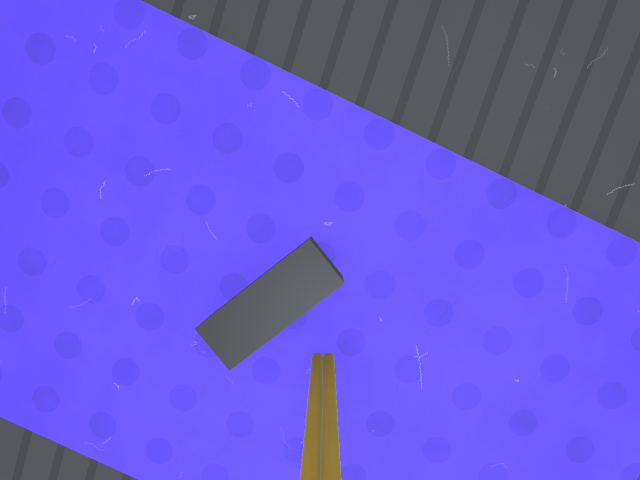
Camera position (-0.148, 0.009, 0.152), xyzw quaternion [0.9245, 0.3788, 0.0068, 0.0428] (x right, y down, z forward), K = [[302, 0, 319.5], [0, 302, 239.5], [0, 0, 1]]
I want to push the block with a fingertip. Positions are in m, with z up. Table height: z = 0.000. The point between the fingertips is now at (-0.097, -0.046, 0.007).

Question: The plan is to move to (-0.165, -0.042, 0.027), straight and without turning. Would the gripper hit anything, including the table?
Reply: Yes
